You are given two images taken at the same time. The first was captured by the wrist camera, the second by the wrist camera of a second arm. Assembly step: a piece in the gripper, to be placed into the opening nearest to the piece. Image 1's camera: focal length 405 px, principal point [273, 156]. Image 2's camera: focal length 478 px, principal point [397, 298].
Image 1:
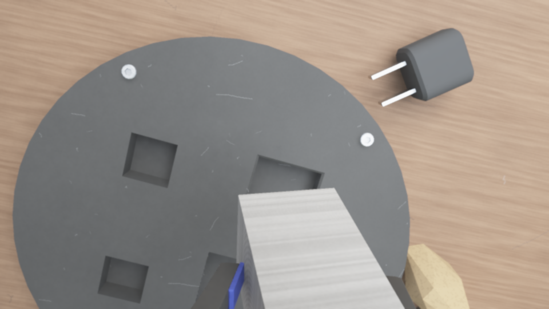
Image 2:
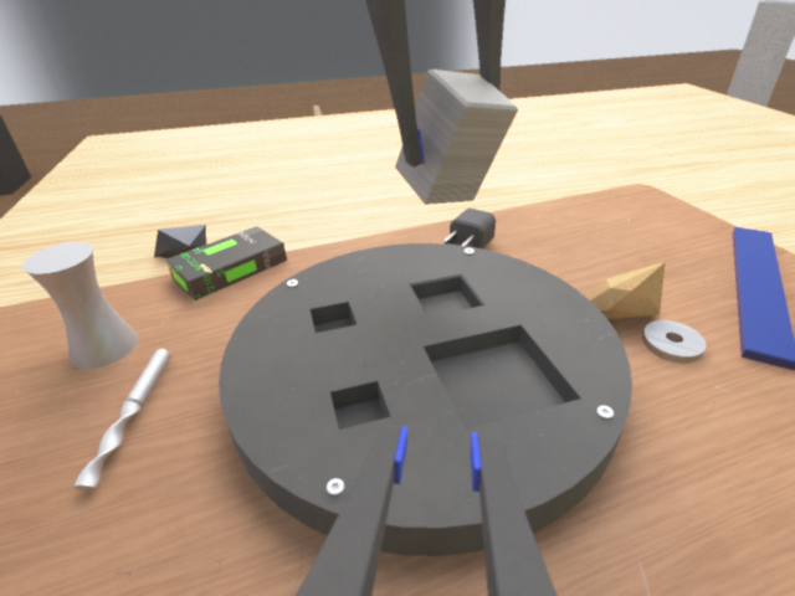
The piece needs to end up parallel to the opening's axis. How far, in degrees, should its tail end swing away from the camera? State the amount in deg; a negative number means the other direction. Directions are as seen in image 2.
8

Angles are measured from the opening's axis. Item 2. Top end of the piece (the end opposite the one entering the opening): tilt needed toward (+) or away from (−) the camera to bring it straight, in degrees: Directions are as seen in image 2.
-8°

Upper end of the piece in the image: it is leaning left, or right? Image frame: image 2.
right

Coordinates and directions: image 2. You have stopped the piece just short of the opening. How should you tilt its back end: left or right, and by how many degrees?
Left, 20°

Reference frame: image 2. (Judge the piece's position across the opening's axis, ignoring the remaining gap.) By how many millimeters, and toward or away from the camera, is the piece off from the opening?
6.7 mm away from the camera.

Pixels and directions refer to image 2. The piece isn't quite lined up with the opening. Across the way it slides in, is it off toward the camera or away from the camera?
away

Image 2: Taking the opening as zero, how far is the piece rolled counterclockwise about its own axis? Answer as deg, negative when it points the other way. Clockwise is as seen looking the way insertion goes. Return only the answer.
14

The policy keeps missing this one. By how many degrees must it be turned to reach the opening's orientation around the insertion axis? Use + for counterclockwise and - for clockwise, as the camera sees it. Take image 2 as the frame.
-14°
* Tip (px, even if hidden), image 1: [282, 226]
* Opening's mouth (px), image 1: [281, 196]
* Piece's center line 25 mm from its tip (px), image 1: [305, 290]
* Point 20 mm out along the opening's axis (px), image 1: [283, 212]
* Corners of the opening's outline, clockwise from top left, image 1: [258, 157], [322, 174], [302, 233], [241, 217]
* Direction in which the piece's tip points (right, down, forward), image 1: [-0.21, -0.51, 0.83]
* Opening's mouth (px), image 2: [445, 294]
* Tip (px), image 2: [433, 186]
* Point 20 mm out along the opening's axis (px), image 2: [446, 261]
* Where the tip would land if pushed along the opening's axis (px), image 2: [431, 286]
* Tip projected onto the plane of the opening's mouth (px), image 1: [277, 175]

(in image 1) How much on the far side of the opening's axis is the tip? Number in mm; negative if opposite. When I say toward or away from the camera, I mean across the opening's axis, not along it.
-10.0

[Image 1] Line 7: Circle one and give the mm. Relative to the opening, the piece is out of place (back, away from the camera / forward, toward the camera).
Forward, toward the camera, 10.0 mm

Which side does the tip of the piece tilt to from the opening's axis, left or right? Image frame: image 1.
Left
